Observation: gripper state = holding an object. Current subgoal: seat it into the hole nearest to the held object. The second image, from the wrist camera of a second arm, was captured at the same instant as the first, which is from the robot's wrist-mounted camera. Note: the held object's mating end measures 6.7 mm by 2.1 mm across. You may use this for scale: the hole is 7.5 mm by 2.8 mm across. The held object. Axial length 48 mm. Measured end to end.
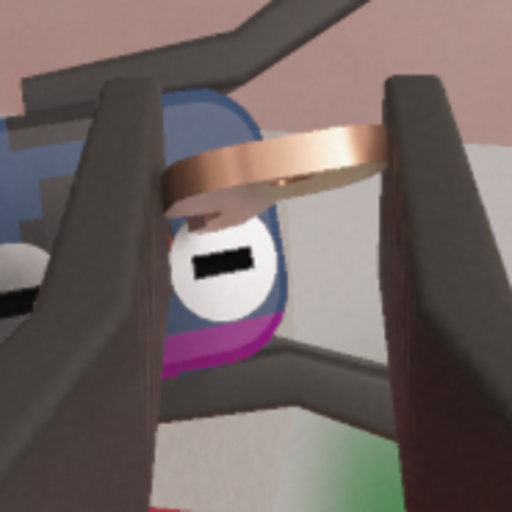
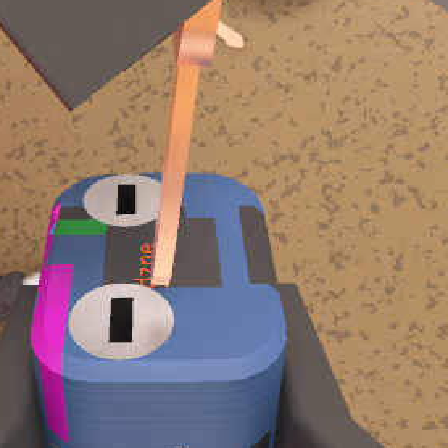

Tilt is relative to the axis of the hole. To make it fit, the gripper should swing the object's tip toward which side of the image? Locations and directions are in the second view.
Right
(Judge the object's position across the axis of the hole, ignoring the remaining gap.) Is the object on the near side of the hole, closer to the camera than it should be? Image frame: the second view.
No
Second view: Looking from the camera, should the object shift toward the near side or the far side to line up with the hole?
Near side
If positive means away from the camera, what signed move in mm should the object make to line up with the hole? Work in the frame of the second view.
-2.1 mm
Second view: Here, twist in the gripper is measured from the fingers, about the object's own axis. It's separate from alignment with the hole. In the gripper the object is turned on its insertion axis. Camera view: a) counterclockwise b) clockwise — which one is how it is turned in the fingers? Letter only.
a
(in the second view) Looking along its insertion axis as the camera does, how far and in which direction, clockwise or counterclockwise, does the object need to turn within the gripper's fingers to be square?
It needs to turn 11° clockwise in the fingers.
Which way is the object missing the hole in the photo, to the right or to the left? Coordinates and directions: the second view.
It's missing it to the right.
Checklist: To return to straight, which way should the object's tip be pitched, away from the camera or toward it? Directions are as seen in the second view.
The tip should be pitched 7° away from the camera.
